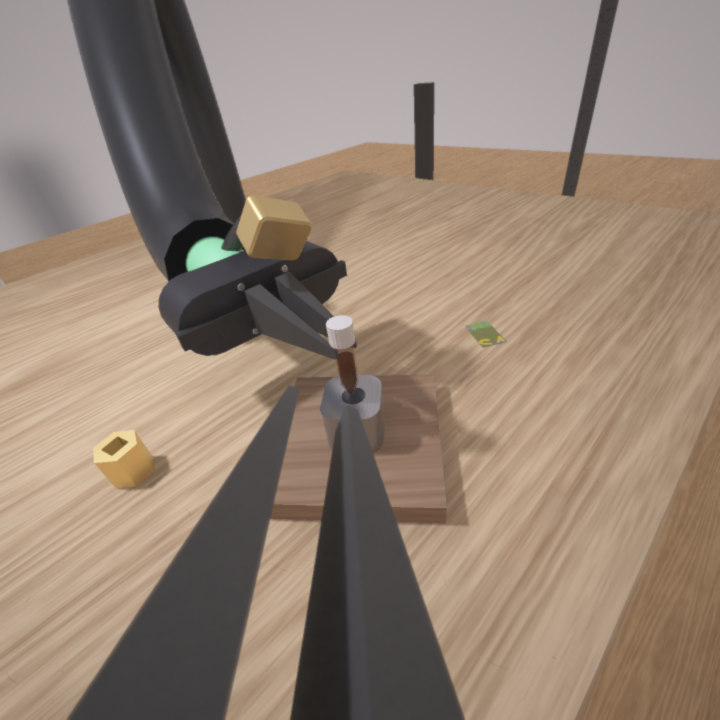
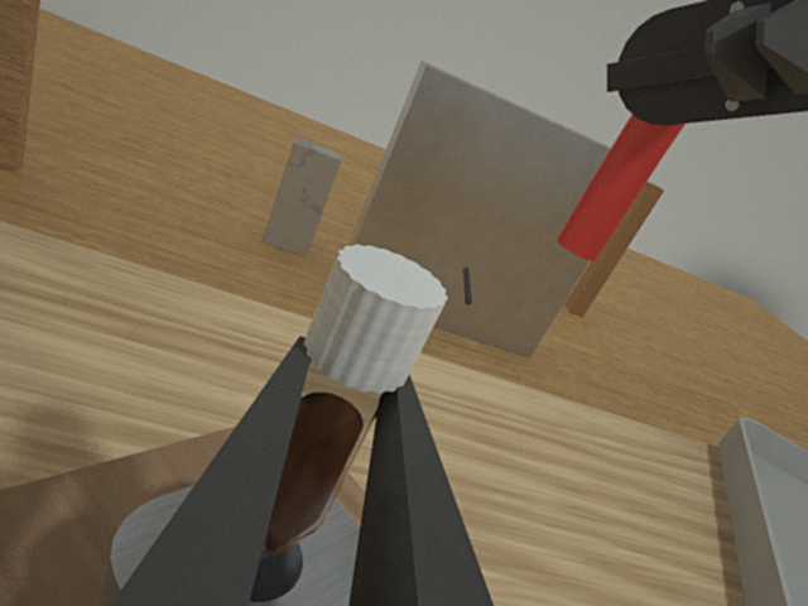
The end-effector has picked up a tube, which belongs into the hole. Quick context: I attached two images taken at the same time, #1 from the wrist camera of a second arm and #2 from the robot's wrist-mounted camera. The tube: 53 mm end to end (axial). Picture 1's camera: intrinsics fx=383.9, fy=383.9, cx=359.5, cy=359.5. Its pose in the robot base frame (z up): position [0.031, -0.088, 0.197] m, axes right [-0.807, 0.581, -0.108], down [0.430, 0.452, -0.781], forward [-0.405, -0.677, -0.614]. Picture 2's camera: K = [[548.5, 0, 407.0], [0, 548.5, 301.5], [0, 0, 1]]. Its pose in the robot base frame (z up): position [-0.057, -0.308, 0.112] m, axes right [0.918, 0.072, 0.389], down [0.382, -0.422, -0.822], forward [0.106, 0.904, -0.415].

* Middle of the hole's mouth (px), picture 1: (353, 395)
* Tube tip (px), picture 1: (351, 393)
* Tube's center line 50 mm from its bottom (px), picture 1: (340, 327)
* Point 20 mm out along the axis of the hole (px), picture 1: (349, 371)
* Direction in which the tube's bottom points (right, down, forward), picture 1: [0.11, 0.78, 0.61]
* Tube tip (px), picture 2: (271, 547)
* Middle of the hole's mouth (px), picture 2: (257, 556)
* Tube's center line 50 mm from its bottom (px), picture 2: (384, 295)
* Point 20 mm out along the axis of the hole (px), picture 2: (294, 473)
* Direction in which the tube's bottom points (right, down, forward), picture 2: [-0.39, 0.82, 0.42]
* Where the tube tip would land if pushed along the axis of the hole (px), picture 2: (266, 558)
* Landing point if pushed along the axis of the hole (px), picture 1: (351, 396)
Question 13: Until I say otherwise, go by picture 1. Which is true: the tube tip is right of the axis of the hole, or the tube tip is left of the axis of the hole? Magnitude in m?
Left, 0.0012 m
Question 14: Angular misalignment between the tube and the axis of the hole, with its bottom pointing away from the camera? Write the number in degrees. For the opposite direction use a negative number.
0
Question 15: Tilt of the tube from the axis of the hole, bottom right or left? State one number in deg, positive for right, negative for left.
0
